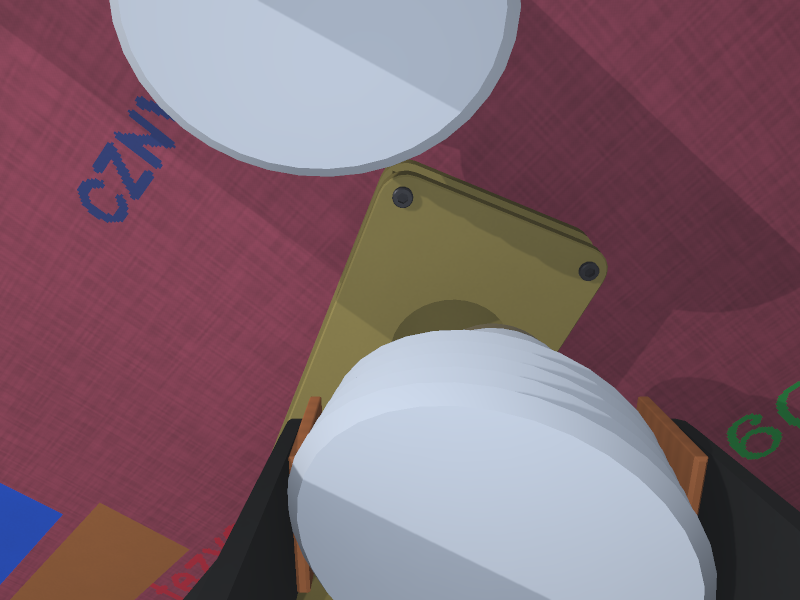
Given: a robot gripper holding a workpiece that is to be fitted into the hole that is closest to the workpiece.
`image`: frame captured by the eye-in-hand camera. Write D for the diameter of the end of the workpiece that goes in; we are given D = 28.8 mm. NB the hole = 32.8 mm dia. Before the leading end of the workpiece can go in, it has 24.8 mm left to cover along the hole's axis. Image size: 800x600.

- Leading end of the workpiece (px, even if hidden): (493, 381)
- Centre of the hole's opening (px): (450, 352)
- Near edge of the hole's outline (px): (439, 301)
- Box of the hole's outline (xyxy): [390, 299, 510, 400]
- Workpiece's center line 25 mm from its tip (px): (492, 441)
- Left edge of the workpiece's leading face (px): (434, 389)
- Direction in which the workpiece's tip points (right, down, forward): [0.17, -0.29, 0.94]
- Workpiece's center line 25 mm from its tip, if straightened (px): (514, 464)
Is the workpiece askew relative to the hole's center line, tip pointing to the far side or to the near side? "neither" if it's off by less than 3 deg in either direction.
Far side
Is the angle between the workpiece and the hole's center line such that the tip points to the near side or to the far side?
Far side
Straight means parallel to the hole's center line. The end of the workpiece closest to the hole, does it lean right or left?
It leans right.
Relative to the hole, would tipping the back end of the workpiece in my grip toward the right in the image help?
Yes
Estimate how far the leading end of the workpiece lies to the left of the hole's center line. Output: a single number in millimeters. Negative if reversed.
-8.9
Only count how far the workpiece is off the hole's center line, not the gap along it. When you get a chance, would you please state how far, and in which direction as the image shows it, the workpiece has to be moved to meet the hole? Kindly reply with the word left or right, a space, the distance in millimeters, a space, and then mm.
left 8.9 mm
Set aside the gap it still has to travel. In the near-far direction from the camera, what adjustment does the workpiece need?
Move it farther from the camera.
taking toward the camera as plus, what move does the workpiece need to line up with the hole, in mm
-6.8 mm
